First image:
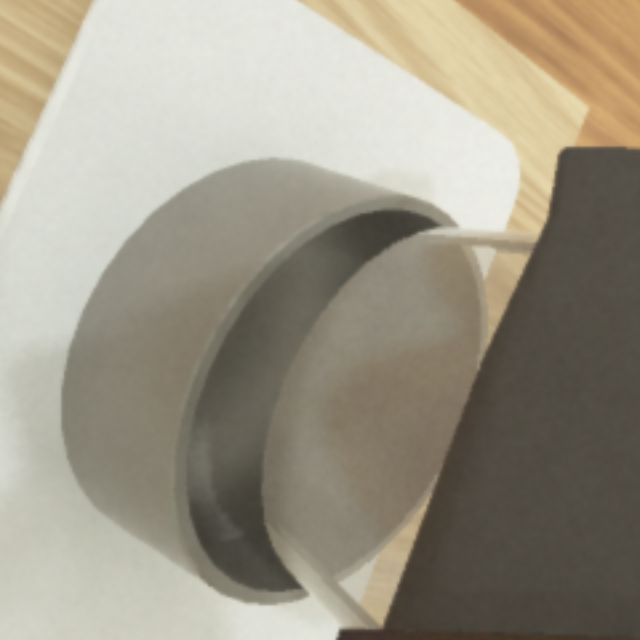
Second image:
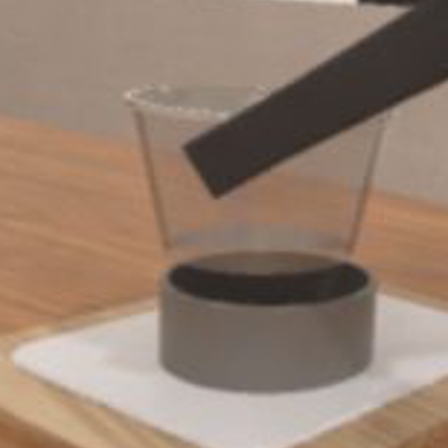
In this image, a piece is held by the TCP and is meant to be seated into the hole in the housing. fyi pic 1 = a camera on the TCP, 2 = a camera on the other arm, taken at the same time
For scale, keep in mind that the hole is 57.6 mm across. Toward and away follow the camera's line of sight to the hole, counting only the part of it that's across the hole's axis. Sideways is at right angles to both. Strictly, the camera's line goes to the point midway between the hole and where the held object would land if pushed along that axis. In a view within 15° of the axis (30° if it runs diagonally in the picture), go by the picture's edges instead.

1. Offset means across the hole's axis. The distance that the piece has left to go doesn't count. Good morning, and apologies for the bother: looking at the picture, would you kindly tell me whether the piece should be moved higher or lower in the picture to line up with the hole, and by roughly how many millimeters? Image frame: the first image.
Lower, by 2.3 mm

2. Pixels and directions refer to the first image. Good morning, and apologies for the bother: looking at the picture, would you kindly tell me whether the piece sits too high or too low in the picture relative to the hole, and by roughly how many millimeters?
Too high, by 2.3 mm

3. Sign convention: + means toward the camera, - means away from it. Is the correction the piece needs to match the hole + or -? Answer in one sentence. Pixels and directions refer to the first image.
The correction is +.

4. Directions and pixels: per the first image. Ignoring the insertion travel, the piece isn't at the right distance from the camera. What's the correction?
Bring it closer to the camera.

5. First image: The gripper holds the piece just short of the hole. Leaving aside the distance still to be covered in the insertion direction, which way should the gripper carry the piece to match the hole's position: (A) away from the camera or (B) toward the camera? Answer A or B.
B
